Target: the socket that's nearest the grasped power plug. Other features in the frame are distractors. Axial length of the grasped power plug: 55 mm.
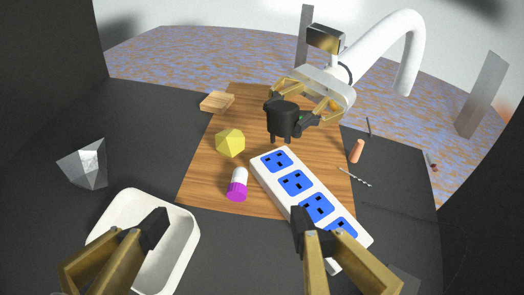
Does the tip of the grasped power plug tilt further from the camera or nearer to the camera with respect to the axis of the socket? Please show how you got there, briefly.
If it were straight, the grasped power plug would be seen about 48° from end-on
It's seen about 57° from end-on
Its tail end leans 57 - 48 = 9° further from the camera, so its tip points nearer to the camera
=> Nearer
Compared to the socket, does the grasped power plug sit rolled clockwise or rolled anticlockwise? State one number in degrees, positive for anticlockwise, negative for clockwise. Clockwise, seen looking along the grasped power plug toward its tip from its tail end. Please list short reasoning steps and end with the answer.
Across its tip, its midline runs from (276, 138) to (289, 143)
Matched to the socket, that would run from (278, 137) to (287, 144)
So it's rolled about 18° anticlockwise
=> 18
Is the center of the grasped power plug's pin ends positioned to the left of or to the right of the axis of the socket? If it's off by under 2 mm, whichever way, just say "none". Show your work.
Tip at (283, 141), socket at (276, 160)
Gap along the axis ≈ 40.9 mm
Pushed straight in, it lands at (279, 160)
Its miss has a component of 3.0 px to the right
Scale that way ≈ 0.65 px/mm
Offset = 3.0 / 0.65 = 4.6 mm
=> Right
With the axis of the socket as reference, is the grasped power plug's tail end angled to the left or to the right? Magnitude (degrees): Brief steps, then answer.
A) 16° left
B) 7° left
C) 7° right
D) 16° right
Tip at (283, 141)
50 mm back along its center line: (282, 109)
If it were straight, that would be at (287, 112)
The difference has a component of 5.0 px to the left
At about 0.78 px/mm, that's 5.0 / 0.78 = 6.4 mm
Its tail end leans asin(6.4 / 50) = 7° that way, so its tip points to the right
=> B
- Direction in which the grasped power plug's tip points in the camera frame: [0.05, 0.82, 0.56]
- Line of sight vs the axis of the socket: 43°
